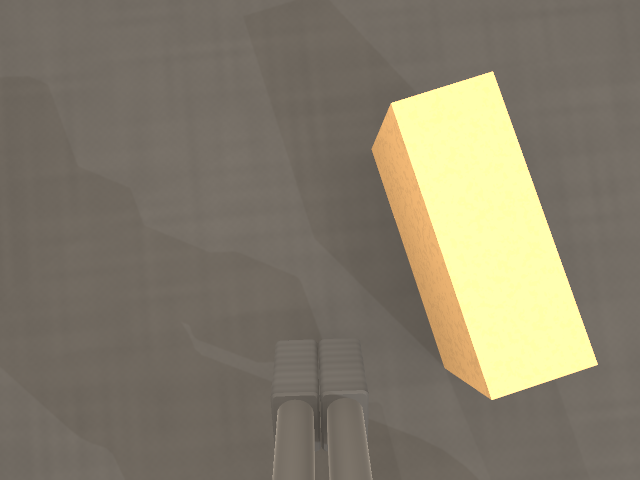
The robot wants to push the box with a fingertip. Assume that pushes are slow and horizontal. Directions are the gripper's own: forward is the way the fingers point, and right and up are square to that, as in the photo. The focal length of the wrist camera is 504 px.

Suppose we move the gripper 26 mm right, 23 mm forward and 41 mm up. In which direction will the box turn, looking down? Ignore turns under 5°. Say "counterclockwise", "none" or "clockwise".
clockwise

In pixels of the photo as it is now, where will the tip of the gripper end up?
[415, 177]

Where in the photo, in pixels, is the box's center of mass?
[465, 238]
